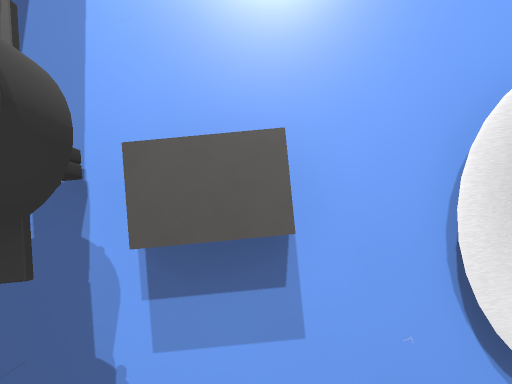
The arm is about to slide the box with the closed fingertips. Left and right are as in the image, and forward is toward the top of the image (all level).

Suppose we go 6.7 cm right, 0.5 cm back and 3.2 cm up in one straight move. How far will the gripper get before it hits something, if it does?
About 3.3 cm
